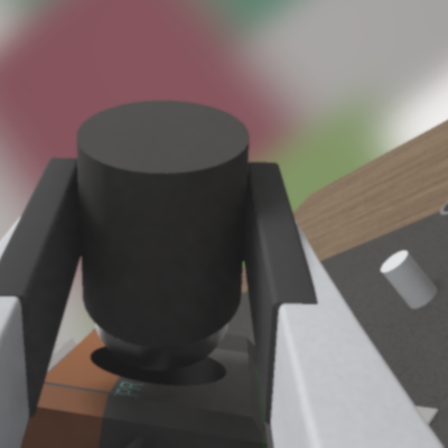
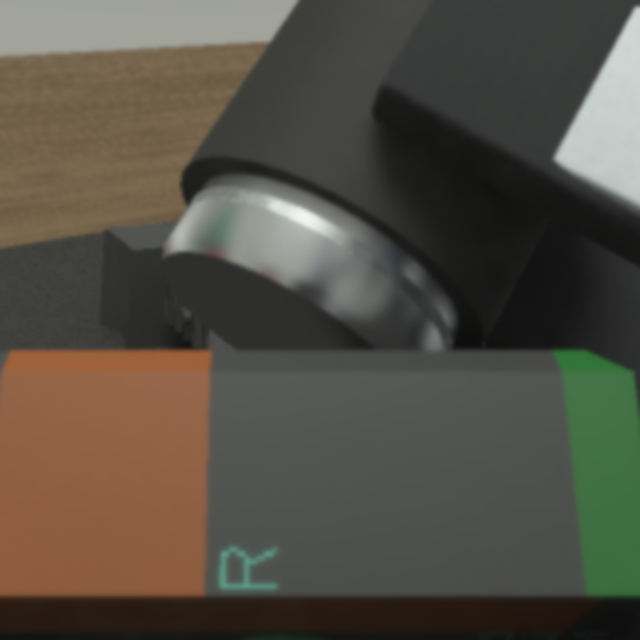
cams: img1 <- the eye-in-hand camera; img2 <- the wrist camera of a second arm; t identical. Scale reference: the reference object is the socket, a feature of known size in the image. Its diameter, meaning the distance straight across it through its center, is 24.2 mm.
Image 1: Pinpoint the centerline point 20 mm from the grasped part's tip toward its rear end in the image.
(162, 222)

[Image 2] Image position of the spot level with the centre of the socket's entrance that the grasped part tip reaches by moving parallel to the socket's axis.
(284, 422)

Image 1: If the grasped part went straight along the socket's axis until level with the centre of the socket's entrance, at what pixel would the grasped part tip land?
(157, 362)

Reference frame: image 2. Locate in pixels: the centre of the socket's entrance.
(283, 422)

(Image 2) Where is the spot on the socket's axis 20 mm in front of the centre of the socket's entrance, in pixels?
(282, 190)

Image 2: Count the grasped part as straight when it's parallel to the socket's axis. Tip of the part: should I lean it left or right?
Right.

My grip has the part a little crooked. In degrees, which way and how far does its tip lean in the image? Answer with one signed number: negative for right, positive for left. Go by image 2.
30°

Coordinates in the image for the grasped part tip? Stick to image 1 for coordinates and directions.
(162, 320)

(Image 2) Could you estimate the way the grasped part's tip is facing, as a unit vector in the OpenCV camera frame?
[-0.50, 0.78, -0.38]

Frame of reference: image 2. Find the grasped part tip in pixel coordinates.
(283, 337)

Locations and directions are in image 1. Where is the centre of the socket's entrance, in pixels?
(158, 362)

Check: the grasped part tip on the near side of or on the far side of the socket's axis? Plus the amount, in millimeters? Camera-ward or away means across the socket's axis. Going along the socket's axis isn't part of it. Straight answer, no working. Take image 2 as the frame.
0.1 mm to the near side

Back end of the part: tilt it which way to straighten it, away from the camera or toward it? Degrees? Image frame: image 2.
Away from the camera, 2°

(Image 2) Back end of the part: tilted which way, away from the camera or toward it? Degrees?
Toward the camera, 2°

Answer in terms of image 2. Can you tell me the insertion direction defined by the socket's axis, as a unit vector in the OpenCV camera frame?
[0.00, 0.88, -0.47]

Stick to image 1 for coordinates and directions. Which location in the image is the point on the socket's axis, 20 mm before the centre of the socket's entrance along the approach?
(171, 244)
